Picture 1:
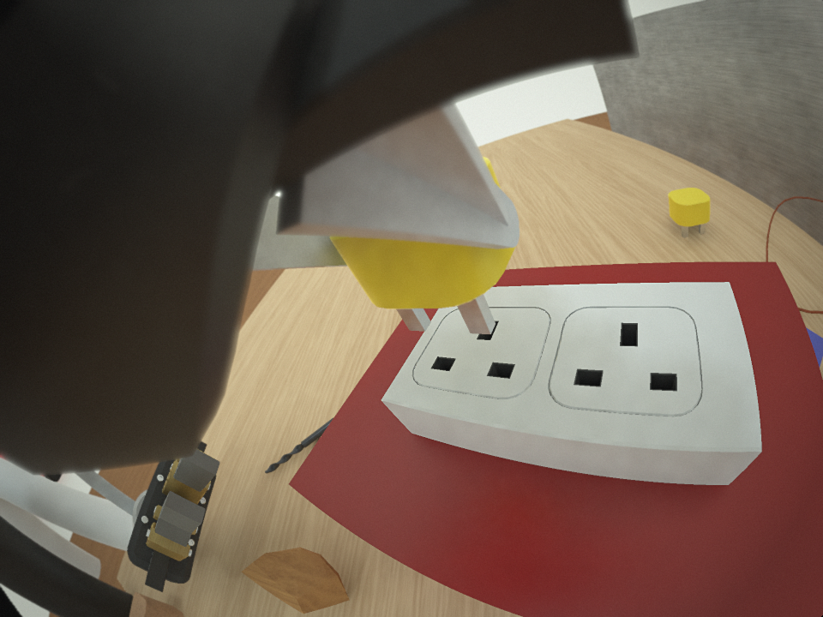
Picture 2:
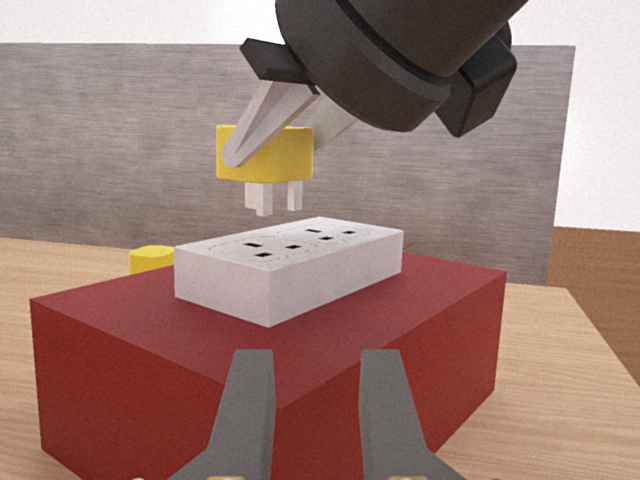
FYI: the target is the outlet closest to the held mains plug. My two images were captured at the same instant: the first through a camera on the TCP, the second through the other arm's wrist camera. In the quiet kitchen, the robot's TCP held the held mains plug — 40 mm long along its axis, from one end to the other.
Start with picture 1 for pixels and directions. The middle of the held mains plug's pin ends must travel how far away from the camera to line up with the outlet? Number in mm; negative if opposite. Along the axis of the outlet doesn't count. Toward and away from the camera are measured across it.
0.2
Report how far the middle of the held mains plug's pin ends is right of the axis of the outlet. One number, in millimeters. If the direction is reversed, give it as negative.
-0.1
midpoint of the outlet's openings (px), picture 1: [480, 345]
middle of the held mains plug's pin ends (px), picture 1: [462, 306]
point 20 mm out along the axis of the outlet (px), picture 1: [460, 302]
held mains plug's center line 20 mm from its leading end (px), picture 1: [436, 254]
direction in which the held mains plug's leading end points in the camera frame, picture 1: [0.42, 0.73, 0.53]
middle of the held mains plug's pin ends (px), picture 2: [265, 210]
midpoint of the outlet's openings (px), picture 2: [264, 247]
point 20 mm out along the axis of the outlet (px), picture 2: [264, 207]
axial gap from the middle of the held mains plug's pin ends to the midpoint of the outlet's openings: 18.5 mm
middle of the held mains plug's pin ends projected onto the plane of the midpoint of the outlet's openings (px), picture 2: [264, 247]
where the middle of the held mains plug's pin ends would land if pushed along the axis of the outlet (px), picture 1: [480, 346]
